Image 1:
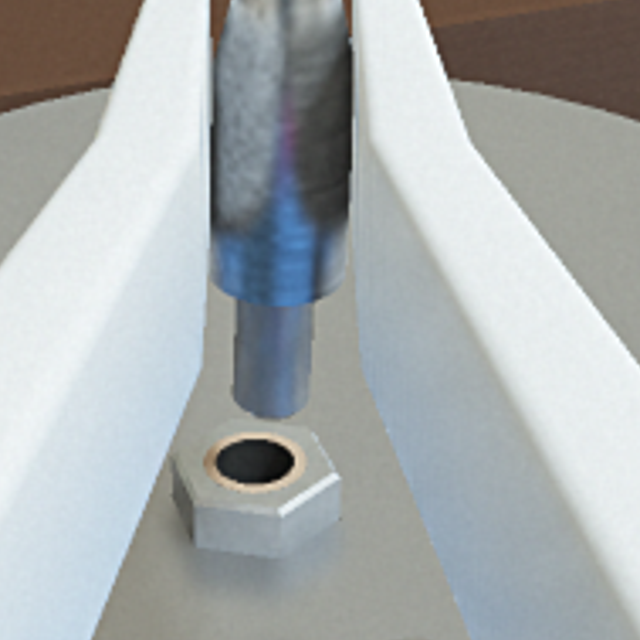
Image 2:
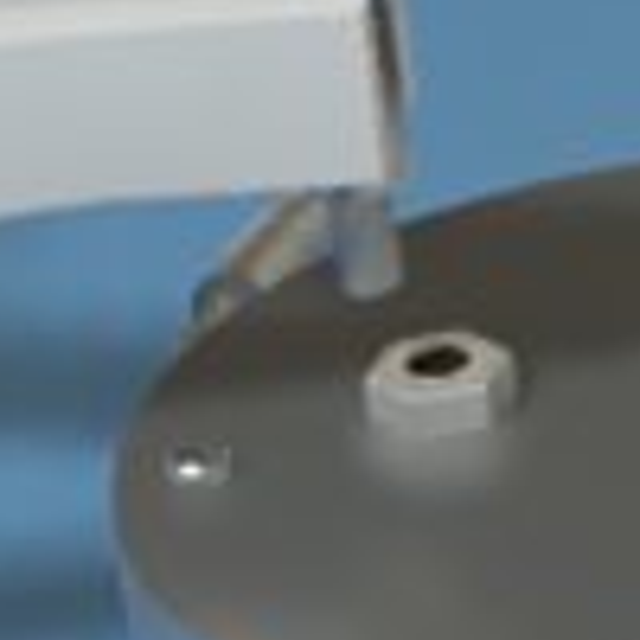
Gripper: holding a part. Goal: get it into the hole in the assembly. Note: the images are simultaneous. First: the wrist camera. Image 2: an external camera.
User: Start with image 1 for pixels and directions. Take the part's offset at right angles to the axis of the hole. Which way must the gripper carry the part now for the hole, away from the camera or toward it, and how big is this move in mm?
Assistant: Away from the camera, 4.7 mm.

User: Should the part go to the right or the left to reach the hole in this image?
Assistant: The left

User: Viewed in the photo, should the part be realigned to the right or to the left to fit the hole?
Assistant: Left

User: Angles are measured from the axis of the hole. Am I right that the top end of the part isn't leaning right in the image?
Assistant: No

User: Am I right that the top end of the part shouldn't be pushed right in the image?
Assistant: Yes
